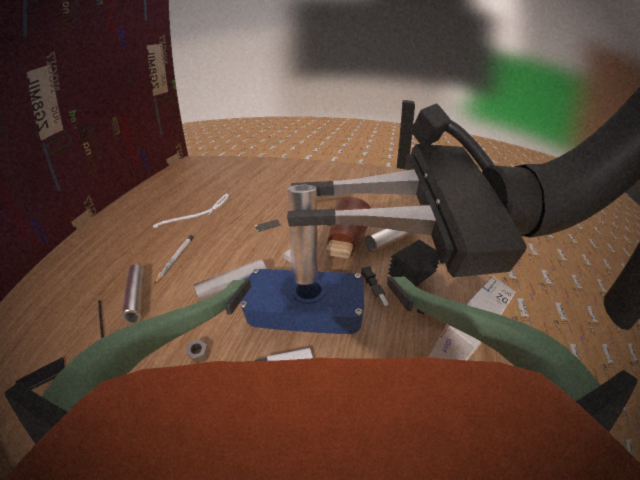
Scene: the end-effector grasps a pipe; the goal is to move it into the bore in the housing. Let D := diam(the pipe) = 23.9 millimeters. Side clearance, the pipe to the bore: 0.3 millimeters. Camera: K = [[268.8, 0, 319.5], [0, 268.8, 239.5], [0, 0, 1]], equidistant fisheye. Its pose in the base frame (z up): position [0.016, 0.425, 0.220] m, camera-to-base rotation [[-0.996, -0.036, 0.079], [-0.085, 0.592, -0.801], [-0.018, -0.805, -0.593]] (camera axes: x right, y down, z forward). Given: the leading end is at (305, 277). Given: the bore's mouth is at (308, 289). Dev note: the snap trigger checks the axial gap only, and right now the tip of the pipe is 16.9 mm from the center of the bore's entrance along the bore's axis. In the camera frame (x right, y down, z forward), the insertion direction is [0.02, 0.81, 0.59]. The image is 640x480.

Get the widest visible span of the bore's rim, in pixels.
25 px
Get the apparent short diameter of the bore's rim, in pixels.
18 px
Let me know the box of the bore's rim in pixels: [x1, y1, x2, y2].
[296, 280, 321, 299]
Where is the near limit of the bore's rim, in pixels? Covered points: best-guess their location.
(309, 299)
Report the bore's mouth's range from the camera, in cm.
26.0 cm
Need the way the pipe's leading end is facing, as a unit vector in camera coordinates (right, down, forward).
[0.01, 0.91, 0.42]
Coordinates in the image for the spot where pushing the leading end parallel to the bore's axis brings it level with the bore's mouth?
(306, 289)
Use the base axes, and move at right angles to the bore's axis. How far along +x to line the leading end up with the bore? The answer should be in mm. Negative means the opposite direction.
-2.4
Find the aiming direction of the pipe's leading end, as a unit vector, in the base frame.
[-0.01, 0.20, -0.98]
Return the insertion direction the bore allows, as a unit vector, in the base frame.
[0.00, 0.00, -1.00]
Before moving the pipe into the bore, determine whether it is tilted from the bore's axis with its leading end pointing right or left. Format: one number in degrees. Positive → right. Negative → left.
-1
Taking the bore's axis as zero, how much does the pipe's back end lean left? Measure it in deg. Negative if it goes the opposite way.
-1
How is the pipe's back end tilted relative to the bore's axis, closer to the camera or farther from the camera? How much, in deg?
Farther, 11°
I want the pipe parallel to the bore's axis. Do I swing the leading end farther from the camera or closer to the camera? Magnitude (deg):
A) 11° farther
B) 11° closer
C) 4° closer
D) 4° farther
A
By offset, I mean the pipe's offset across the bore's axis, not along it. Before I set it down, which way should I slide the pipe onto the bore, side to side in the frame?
Right
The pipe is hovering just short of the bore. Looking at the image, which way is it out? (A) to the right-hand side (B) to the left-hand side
B
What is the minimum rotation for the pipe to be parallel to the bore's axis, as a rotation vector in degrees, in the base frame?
[-11, -1, 0]
